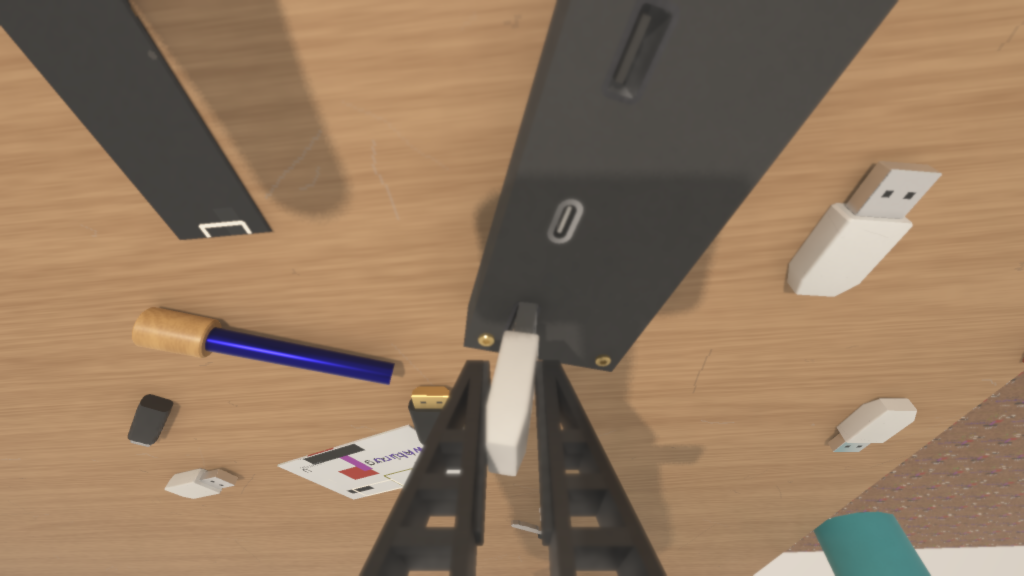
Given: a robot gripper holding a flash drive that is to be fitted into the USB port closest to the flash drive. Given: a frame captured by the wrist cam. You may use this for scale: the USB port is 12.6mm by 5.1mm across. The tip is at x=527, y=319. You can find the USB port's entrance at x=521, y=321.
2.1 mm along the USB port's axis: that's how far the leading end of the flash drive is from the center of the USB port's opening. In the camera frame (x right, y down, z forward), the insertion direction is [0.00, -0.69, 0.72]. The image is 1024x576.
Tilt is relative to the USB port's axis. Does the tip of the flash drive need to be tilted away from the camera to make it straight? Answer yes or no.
no
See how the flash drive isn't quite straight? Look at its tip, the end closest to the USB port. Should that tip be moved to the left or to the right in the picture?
Left
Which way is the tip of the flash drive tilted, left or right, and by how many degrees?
Right, 9 degrees
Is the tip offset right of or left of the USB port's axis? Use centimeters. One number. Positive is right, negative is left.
0.18
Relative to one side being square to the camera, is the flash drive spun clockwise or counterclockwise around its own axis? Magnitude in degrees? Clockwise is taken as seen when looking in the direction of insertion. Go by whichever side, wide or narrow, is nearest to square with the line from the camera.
Counterclockwise, 6°
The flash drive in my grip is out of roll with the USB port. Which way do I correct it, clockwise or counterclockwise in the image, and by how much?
Clockwise, by 16°.
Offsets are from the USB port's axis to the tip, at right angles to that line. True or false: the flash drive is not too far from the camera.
True
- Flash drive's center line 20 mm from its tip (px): x=515, y=383
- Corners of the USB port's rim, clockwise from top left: x=518, y=303, x=537, y=307, x=523, y=338, x=505, y=334
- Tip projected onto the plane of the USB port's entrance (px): x=527, y=313
